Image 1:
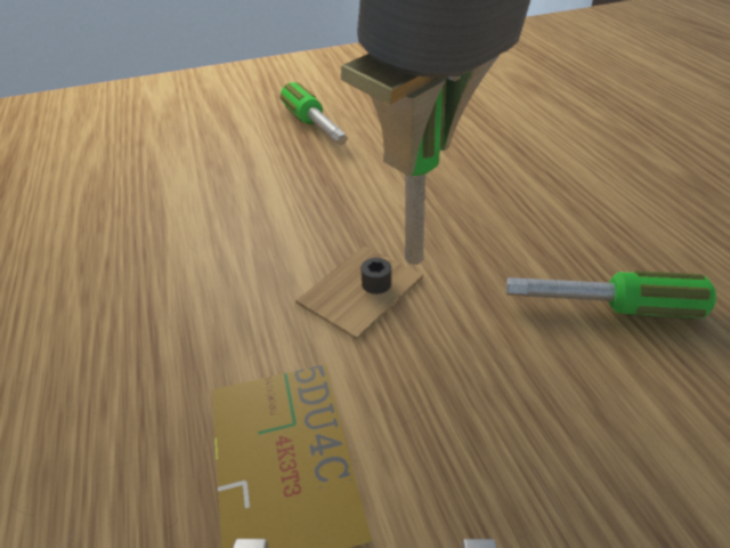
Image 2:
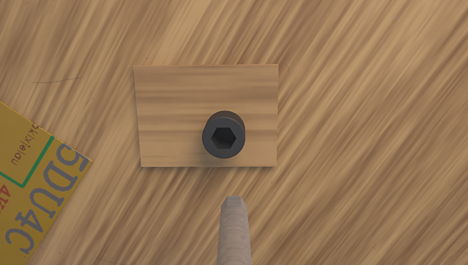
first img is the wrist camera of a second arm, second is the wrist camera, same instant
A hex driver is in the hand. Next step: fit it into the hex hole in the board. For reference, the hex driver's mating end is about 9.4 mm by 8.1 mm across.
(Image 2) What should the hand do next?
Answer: Tilt the hex driver's tail end 2° away from the camera, pivoting on its leading end. Shift the hex driver 6.6 mm left and 21.0 mm toward the camera. Then guide it straight in.

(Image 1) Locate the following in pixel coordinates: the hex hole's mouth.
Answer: (376, 267)

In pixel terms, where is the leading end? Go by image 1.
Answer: (414, 260)

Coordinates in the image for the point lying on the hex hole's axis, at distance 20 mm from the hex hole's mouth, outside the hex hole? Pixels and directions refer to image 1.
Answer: (375, 237)

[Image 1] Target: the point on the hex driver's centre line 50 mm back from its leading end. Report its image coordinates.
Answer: (415, 172)

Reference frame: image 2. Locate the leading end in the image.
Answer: (233, 205)

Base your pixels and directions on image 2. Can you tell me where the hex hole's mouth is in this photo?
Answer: (223, 138)

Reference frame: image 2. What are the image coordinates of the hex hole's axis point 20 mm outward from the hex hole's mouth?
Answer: (220, 154)

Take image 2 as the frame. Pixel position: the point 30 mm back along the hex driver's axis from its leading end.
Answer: (233, 250)

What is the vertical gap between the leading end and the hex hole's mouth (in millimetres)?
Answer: 13.1 mm

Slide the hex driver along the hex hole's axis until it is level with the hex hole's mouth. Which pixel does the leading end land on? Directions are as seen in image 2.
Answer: (234, 190)

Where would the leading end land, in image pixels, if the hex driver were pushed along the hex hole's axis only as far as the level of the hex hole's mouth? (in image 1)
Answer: (413, 279)
